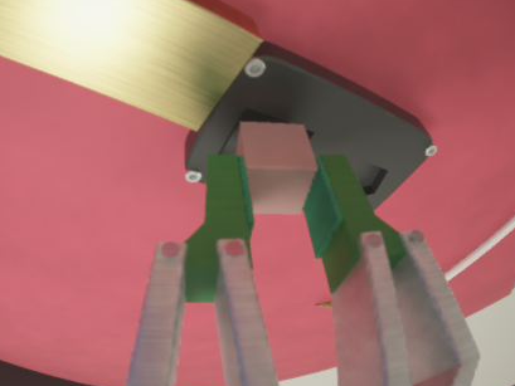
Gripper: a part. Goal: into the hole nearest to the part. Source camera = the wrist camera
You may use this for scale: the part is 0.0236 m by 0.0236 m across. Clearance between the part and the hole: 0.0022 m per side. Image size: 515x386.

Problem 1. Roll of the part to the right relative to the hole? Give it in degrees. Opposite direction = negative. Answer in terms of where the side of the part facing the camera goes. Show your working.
Across its leading end, its midline runs from (238, 145) to (295, 147)
Matched to the hole, that would run from (241, 137) to (291, 155)
So it's rolled about 21° to the left
Answer: -21
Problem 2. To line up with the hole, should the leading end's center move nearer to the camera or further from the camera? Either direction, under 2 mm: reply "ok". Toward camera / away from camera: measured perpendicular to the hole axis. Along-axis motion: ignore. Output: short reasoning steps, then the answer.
Leading end at (267, 146), hole at (262, 149)
Gap along the axis ≈ 4.6 mm
Pushed straight in, it lands at (265, 138)
Its miss has a component of 9.4 px nearer to the camera
Scale that way ≈ 1.85 px/mm
Offset = 9.4 / 1.85 = 5.1 mm
Answer: further
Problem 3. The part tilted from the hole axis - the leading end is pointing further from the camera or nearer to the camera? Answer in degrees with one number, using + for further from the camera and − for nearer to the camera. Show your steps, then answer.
If it were straight, the part would be seen about 43° from end-on
It's seen about 42° from end-on
Its rear end leans 43 - 42 = 1° nearer to the camera, so its leading end points further from the camera
Answer: 1
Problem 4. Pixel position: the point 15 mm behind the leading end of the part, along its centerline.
(272, 174)
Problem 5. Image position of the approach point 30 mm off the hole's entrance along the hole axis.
(275, 208)
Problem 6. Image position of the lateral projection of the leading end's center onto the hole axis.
(264, 157)
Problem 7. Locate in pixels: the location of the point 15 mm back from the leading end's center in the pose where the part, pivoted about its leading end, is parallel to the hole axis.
(274, 175)
